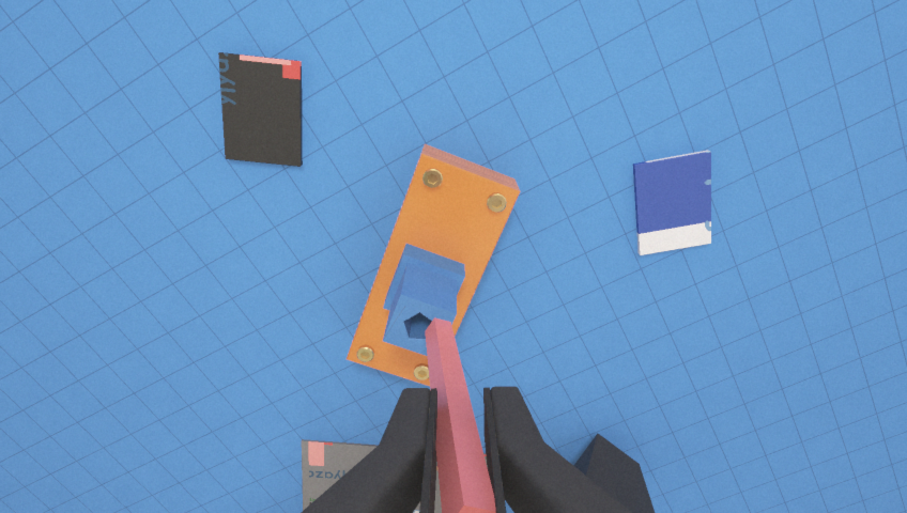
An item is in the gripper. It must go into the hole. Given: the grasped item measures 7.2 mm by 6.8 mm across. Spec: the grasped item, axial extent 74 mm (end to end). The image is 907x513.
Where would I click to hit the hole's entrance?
(419, 327)
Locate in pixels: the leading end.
(439, 330)
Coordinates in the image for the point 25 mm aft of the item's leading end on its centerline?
(446, 369)
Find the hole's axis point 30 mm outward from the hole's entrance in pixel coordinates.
(410, 398)
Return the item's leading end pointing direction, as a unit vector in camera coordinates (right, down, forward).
[-0.08, -0.20, 0.98]
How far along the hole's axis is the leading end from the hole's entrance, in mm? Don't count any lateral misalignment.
3.0 mm
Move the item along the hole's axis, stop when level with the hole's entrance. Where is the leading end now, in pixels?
(439, 324)
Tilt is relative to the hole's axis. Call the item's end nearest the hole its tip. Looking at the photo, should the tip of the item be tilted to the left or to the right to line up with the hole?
To the right.
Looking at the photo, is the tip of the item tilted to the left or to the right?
To the left.
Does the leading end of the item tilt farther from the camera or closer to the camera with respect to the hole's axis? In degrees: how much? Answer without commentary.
11° farther
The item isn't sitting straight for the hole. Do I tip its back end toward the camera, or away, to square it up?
Away
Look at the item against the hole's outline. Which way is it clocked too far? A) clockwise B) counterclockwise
B
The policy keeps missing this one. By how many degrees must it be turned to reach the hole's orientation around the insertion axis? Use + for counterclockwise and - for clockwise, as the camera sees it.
-23°
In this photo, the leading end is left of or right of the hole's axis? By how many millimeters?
5.4 mm right
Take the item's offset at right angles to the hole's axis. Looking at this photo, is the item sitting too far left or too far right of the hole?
It's sitting too far right.
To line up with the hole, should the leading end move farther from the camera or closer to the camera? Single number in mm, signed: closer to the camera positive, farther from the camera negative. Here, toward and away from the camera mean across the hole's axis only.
-1.4
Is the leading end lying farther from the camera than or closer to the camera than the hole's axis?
Closer
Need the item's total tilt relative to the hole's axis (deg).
12
